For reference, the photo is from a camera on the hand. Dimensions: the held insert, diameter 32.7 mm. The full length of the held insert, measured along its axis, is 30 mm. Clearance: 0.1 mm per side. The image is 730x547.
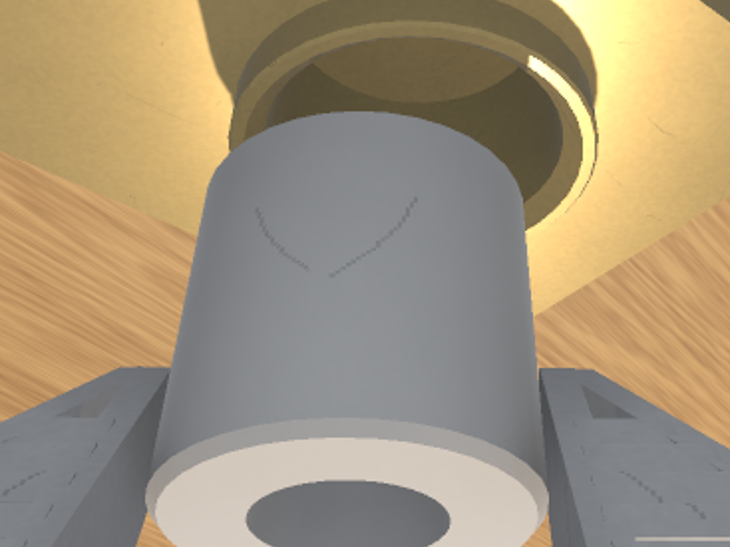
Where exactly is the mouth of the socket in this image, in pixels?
(414, 159)
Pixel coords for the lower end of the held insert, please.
(365, 217)
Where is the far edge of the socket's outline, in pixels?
(408, 247)
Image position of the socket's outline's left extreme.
(262, 153)
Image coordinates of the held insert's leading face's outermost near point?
(367, 111)
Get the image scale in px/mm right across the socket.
9.2
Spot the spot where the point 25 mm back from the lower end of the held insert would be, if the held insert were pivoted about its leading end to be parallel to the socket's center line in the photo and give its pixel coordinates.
(349, 459)
